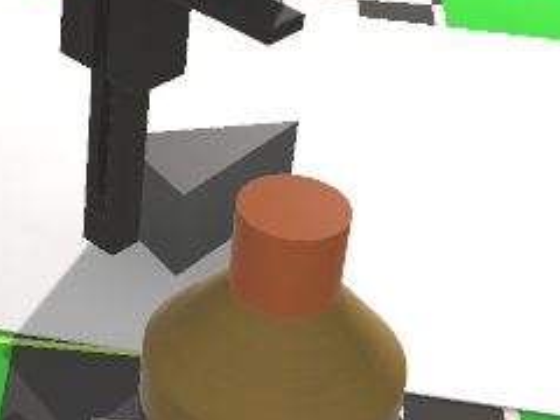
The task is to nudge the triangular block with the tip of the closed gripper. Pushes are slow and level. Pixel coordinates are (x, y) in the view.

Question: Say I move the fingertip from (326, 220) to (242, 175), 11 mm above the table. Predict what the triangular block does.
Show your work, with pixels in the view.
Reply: In the view, it goes mostly left.
The center of mass is at (197, 189). Projected to the push's height, it's at (195, 205).
The push's line passes above the center of mass.
Pushing left, above the center of mass, turns it counterclockwise.
Answer: It slides, and turns counterclockwise by about 30° (seen from above).
